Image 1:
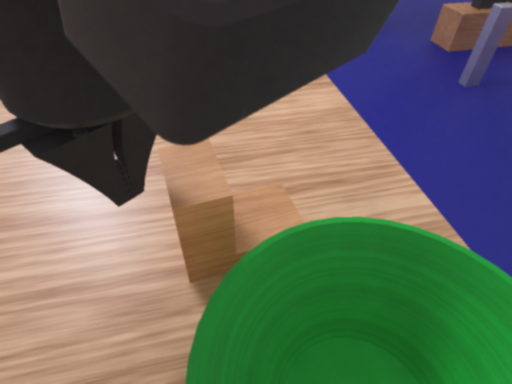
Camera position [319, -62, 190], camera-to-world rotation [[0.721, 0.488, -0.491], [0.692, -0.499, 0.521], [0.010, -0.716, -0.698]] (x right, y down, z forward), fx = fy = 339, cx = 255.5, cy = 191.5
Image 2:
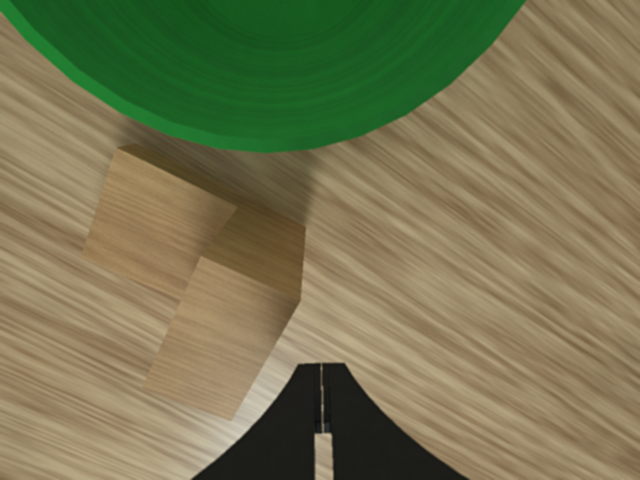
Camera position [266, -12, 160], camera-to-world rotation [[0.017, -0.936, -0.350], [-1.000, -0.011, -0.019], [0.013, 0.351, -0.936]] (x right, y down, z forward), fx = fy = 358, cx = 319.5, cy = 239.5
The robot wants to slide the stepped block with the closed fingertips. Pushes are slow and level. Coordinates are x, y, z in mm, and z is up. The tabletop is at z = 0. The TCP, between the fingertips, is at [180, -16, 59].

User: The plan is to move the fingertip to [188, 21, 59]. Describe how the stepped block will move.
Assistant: It slides, and turns clockwise by about 20° (seen from above).

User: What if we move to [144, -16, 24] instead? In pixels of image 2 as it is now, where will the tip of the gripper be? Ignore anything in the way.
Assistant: [318, 379]

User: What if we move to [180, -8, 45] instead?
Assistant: [300, 342]
